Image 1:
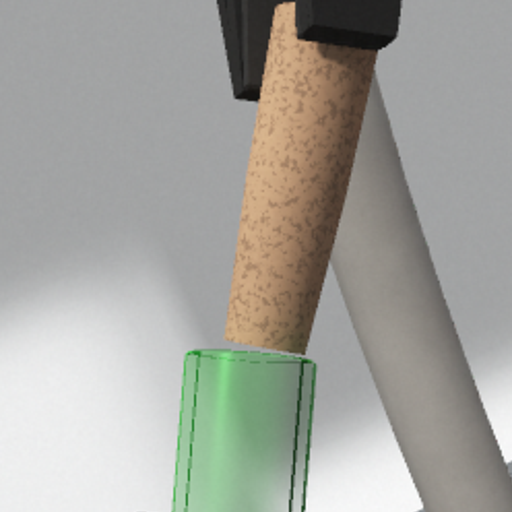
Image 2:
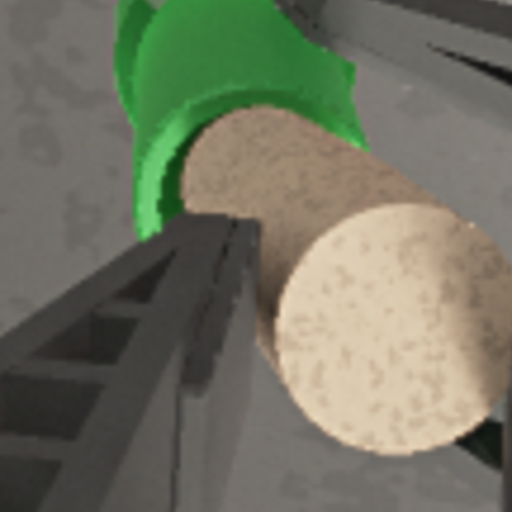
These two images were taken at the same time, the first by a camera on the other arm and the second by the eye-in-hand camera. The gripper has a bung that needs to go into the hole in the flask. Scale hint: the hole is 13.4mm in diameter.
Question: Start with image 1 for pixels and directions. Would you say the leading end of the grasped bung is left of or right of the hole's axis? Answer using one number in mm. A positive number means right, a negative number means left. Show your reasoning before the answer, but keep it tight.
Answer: Tip at (264, 347), hole at (250, 357)
Gap along the axis ≈ 1.4 mm
Pushed straight in, it lands at (263, 358)
Its miss has a component of 12.7 px right
Scale that way ≈ 7.95 px/mm
Offset = 12.7 / 7.95 = 1.6 mm
Answer: 1.6
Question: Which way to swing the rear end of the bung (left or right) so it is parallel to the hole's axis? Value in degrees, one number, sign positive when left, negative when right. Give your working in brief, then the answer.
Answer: Tip at (264, 347)
30 mm back along its center line: (311, 107)
If it were straight, that would be at (283, 110)
The difference has a component of 26.9 px right
At about 8.04 px/mm, that's 26.9 / 8.04 = 3.3 mm
Its rear end leans asin(3.3 / 30) = 6° that way, so its tip points left
Answer: 6
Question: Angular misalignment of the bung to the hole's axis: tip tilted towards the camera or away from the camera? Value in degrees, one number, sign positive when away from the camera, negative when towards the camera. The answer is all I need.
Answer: 6
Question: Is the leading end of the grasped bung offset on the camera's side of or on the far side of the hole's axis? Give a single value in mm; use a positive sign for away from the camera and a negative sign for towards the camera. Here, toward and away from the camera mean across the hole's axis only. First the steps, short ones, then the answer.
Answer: Image 1: tip at (264, 347), hole at (250, 357)
Image 2: tip at (259, 184), hole at (256, 203)
Let g be the gap along the axis, d the offset away from image 1's camera, and s the offset to the right in image 1
s ≈ 1.6 mm
In image 1 it looks 1.4 mm out along the axis: 1.0 g - 0.08 d = 1.4
In image 2 it looks 0.4 mm across the axis (right is positive): -0.82 d + 0.57 s = 0.4
Solving: g = 1.4 mm, d = 0.6 mm
Answer: 0.6
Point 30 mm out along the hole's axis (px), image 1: (270, 119)
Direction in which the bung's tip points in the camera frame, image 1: [-0.19, 0.98, 0.12]
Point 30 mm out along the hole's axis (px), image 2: (275, 334)
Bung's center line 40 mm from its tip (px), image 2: (398, 326)
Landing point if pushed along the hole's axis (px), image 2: (258, 179)
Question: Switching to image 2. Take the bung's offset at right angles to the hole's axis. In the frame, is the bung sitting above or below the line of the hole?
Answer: Above
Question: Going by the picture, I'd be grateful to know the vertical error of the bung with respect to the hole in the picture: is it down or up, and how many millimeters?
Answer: Up, 1.7 mm
